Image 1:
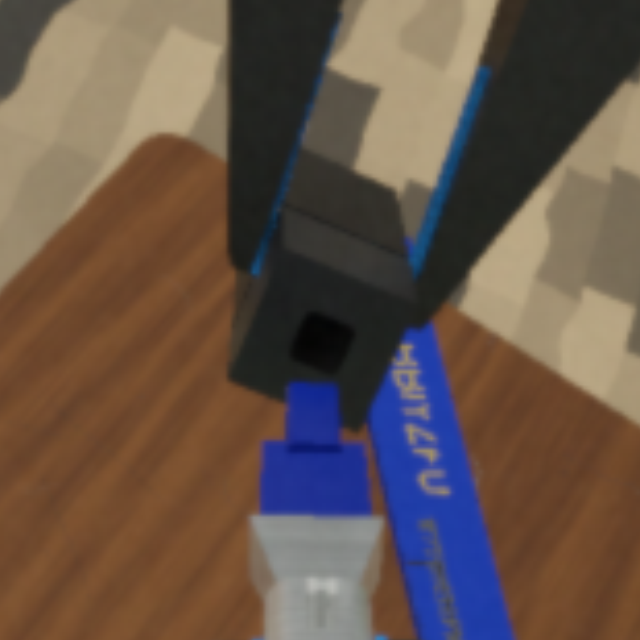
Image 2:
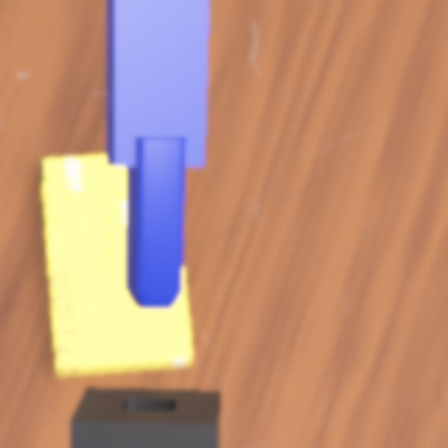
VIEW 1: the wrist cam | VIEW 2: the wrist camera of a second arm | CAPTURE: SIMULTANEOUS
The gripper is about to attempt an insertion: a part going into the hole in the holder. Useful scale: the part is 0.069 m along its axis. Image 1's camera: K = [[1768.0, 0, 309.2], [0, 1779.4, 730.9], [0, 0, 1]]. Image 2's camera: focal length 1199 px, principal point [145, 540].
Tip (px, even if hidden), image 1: [311, 401]
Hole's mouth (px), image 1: [322, 343]
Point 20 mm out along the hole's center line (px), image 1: [325, 409]
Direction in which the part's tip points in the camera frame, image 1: [-0.01, -0.52, 0.85]
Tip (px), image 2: [153, 306]
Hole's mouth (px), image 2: [149, 404]
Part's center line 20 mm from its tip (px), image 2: [155, 121]
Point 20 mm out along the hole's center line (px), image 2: [151, 225]
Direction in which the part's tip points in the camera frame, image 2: [-0.01, 0.94, 0.35]
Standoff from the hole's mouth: 10.7 mm
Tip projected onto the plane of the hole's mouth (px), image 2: [151, 398]
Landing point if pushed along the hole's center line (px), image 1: [310, 367]
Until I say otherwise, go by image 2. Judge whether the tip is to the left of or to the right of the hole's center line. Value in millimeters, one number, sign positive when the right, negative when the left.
0.3
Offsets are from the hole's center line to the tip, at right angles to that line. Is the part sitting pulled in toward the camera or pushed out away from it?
Pushed out away from the camera, 3.0 mm.
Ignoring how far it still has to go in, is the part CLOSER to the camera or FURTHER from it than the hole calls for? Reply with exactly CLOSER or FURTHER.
FURTHER
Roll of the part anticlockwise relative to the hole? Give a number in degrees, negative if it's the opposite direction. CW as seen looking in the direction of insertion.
21
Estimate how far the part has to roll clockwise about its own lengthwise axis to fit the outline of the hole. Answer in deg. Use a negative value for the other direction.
21
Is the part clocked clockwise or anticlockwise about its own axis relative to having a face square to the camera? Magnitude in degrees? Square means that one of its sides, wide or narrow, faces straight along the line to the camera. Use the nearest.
Hard to tell from this view: probably between 10° anticlockwise and 37° anticlockwise. A closer look or another angle would help.
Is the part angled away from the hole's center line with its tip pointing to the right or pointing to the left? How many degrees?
0°
